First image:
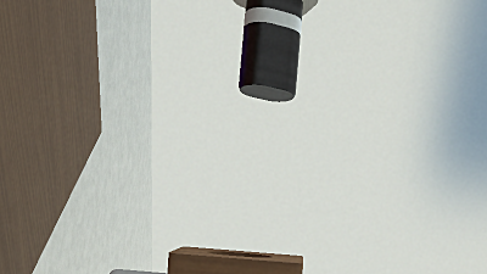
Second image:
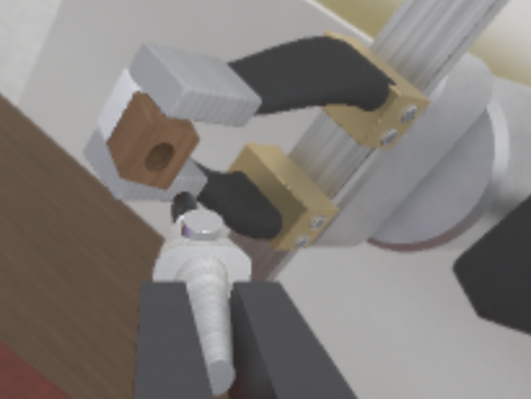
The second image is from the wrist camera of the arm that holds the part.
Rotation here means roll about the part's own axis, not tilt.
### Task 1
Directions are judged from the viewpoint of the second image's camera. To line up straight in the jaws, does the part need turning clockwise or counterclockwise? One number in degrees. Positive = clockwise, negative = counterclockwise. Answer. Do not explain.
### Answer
-1
